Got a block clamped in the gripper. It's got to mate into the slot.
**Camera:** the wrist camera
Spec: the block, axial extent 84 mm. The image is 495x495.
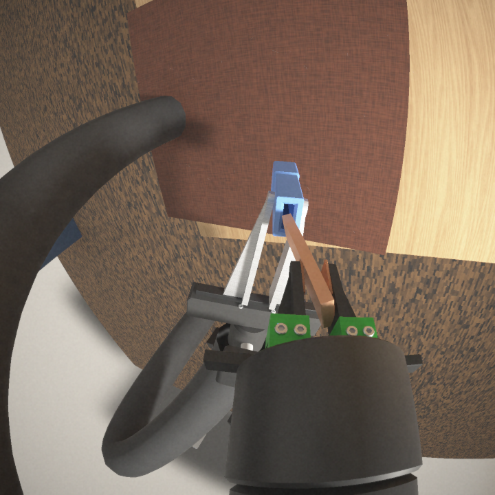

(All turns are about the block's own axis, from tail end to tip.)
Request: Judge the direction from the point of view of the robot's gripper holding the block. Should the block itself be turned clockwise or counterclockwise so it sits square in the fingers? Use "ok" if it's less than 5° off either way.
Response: Clockwise

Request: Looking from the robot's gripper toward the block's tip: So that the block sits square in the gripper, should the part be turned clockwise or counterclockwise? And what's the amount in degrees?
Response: Clockwise, 17°

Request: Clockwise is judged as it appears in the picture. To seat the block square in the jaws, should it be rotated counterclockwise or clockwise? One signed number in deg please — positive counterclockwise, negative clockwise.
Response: -17
